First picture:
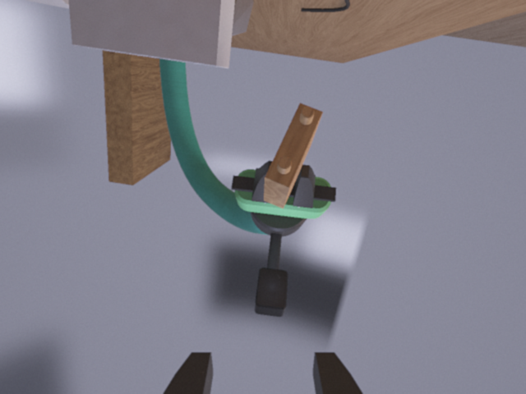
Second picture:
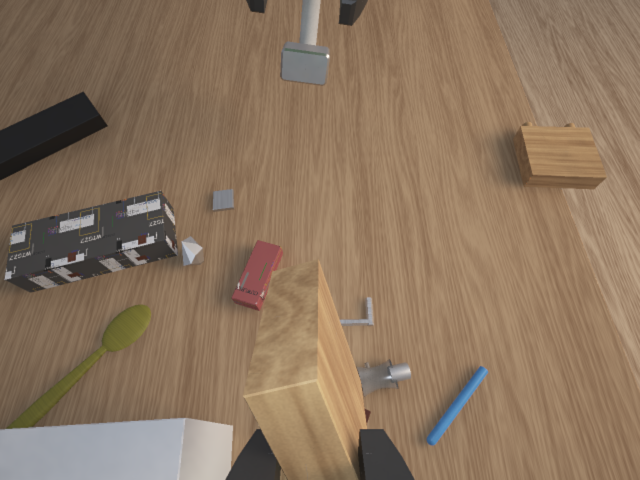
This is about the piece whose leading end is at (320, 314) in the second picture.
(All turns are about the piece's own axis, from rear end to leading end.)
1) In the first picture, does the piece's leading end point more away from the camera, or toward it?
toward

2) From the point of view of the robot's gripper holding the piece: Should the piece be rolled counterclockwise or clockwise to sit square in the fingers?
clockwise

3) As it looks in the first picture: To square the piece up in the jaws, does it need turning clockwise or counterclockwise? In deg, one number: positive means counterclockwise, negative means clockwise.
17

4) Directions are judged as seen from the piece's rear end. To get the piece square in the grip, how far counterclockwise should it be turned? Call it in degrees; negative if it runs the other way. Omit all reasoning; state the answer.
-17
